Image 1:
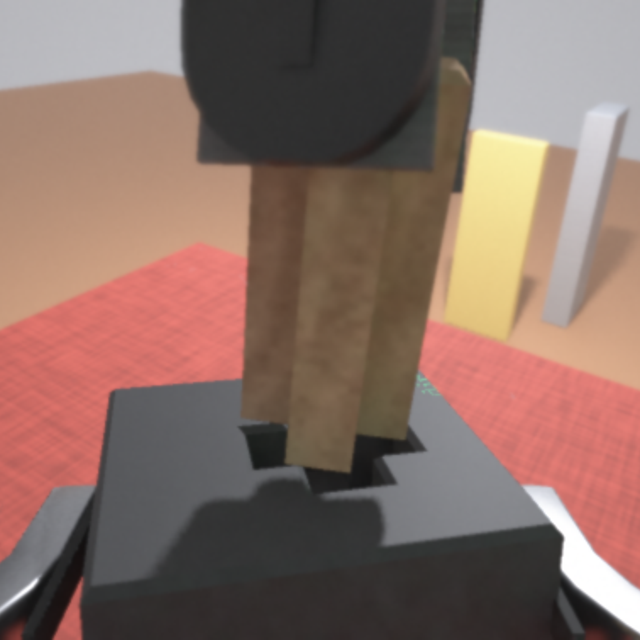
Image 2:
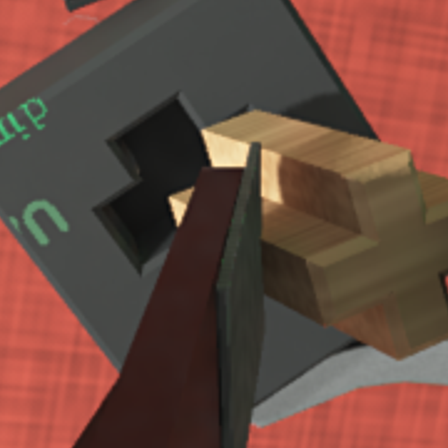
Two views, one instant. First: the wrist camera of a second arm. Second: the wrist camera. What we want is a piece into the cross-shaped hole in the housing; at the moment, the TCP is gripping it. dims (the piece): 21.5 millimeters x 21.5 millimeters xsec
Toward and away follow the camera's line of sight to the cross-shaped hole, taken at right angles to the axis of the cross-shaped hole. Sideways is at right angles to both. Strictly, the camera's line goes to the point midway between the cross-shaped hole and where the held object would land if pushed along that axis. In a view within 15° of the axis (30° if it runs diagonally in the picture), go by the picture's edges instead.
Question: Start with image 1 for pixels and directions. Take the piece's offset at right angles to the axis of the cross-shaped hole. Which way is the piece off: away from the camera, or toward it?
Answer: toward
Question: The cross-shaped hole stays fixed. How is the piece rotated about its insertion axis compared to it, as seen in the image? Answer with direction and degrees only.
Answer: clockwise 18 degrees
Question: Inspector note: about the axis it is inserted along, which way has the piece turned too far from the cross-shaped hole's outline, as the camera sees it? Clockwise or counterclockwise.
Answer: clockwise
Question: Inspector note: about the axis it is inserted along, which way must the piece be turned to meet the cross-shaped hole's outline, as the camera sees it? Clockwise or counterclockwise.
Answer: counterclockwise
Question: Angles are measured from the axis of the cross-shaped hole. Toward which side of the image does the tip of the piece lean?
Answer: Left
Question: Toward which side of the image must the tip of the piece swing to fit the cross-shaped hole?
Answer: Right
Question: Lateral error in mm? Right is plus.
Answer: -0.8 mm
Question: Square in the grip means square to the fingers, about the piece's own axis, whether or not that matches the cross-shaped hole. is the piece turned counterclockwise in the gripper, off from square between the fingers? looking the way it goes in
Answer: yes
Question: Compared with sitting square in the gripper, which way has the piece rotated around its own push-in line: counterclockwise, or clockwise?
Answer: It has rotated counterclockwise, by 17 degrees.
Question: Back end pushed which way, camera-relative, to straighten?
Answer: Away from the camera.
